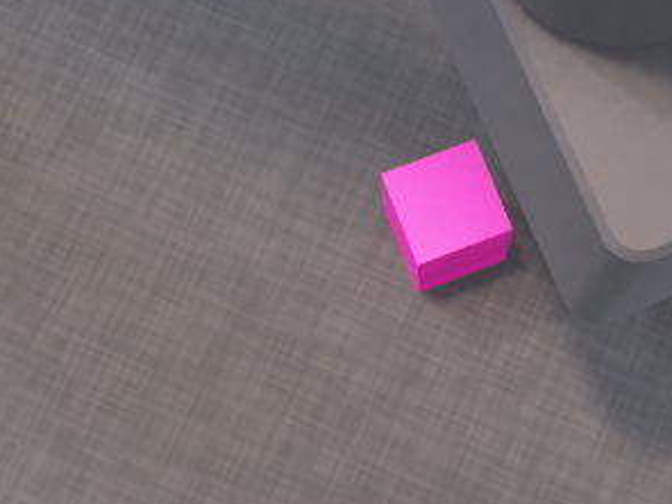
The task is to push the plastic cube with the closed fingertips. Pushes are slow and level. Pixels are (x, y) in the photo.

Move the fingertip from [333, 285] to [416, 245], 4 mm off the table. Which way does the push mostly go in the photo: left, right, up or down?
right

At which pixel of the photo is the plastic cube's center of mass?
[445, 219]

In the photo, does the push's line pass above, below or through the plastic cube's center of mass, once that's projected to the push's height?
Through it

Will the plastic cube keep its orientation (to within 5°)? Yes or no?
Yes
